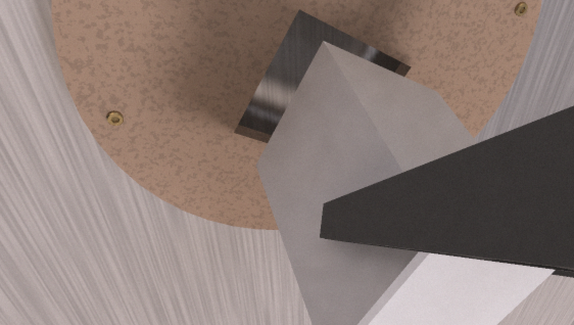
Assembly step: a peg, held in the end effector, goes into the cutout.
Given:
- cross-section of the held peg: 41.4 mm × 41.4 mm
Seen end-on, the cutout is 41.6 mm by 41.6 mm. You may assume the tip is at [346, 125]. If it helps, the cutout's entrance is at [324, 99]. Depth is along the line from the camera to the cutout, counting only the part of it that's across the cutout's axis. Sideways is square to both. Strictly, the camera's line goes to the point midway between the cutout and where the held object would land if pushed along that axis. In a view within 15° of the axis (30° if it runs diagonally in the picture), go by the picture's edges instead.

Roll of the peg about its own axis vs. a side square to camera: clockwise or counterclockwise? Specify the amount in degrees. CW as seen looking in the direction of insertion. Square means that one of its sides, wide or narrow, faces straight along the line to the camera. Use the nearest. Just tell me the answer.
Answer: counterclockwise, 35°

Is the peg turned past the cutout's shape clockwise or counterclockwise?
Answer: counterclockwise

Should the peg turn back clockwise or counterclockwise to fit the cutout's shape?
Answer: clockwise

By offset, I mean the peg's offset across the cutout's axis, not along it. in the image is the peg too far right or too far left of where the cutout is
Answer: too far right

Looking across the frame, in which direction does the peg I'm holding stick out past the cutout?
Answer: To the right.

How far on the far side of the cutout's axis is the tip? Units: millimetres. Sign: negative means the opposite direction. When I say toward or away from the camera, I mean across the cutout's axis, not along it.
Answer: +3

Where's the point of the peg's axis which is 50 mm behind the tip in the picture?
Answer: [413, 246]

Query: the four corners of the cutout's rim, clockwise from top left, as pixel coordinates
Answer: [299, 9], [411, 67], [342, 166], [233, 132]

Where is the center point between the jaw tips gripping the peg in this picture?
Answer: [401, 235]

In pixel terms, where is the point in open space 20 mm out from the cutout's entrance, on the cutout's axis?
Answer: [345, 138]

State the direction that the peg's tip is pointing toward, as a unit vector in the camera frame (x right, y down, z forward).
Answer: [-0.36, -0.72, 0.59]

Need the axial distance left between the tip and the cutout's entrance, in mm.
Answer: 12 mm

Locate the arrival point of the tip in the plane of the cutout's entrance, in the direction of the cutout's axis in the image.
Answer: [333, 102]
